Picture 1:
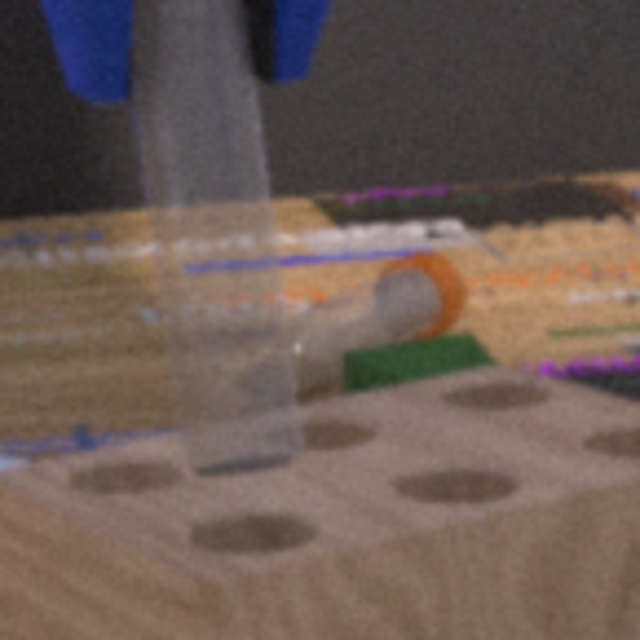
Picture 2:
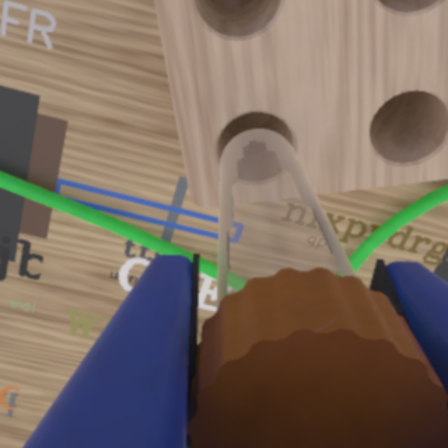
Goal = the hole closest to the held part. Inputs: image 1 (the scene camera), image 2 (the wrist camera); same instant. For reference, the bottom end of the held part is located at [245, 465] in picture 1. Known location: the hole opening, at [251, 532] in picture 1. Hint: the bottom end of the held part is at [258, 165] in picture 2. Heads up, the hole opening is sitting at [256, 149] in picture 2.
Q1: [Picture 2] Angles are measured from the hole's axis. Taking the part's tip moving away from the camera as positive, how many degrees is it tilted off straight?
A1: 10°

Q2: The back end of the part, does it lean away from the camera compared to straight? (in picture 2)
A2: No

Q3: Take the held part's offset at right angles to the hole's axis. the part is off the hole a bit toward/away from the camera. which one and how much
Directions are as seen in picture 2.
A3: toward, 1.0 mm

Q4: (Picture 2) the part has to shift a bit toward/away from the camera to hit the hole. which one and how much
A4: away, 1.0 mm
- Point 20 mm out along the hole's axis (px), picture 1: [247, 432]
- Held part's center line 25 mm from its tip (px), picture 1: [227, 336]
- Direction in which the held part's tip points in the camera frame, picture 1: [0.15, 0.98, 0.14]
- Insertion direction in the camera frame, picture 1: [0.07, 0.95, 0.30]
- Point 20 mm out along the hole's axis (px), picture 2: [261, 179]
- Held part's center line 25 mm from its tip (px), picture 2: [264, 194]
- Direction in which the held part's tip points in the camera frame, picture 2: [0.04, -0.28, 0.96]
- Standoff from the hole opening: 0.0133 m
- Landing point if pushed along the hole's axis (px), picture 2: [254, 146]
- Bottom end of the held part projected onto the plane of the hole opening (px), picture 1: [247, 531]

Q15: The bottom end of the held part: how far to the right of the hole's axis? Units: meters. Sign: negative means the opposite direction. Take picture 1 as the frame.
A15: -0.0008

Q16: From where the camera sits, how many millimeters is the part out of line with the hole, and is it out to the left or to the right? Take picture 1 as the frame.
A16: 0.8 mm, to the left
